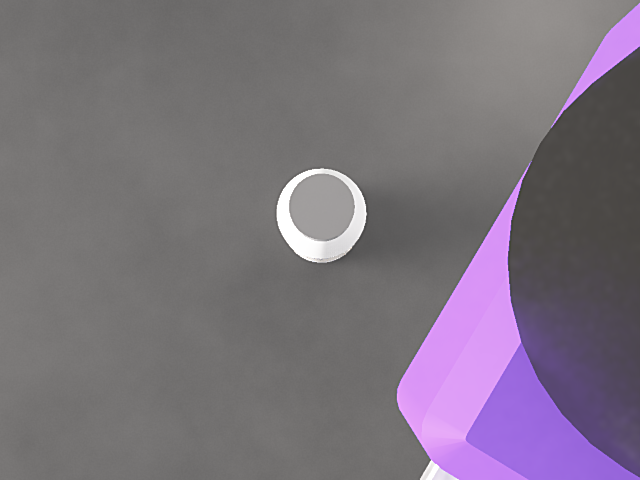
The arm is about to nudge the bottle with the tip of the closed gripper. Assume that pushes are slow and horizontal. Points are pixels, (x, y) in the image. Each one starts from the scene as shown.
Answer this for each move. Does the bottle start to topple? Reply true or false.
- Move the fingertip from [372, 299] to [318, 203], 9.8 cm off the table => true
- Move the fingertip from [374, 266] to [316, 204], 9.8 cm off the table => true
